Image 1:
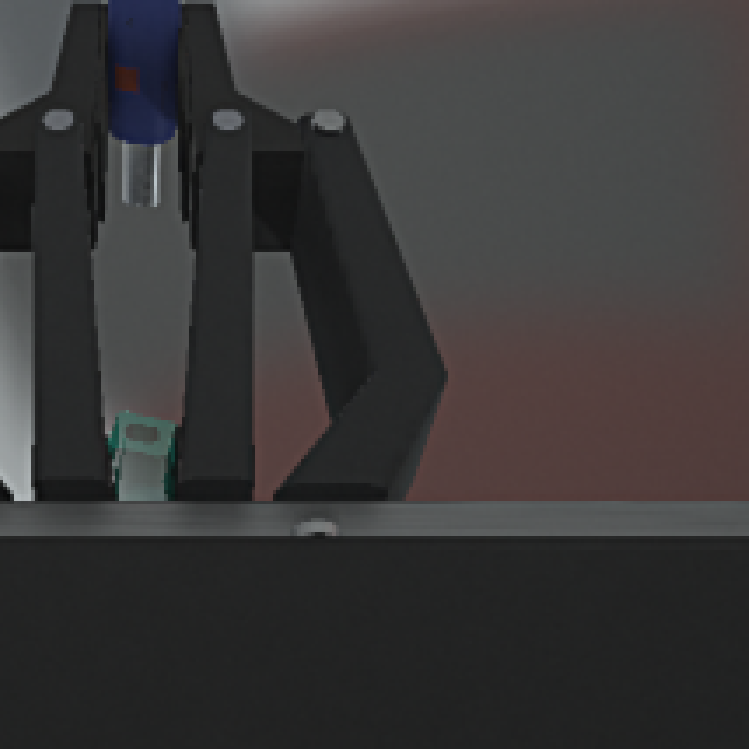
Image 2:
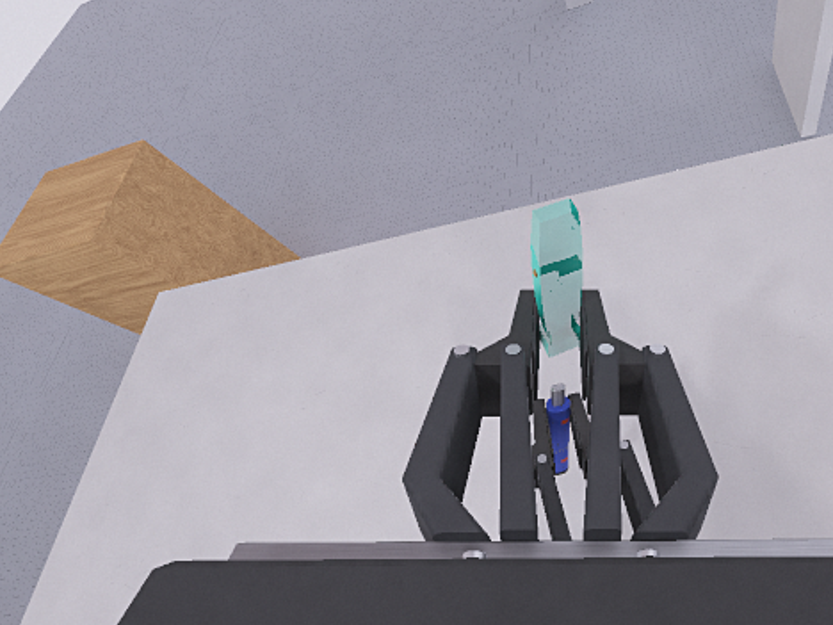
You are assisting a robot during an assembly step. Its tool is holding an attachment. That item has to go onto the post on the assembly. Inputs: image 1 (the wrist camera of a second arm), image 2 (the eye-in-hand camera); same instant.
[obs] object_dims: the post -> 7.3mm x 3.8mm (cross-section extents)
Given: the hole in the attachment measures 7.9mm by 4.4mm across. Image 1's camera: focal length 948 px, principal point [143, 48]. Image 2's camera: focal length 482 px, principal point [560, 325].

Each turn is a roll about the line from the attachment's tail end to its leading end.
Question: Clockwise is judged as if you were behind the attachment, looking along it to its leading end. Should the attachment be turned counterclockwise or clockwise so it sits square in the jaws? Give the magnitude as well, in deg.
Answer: clockwise, 24.4 deg

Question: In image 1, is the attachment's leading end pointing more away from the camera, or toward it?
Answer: toward

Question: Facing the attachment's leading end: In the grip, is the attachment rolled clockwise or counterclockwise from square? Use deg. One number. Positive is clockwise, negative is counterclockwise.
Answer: +24.4

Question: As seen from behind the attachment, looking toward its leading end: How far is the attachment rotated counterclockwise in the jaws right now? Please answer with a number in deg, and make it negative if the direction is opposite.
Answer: +24.4
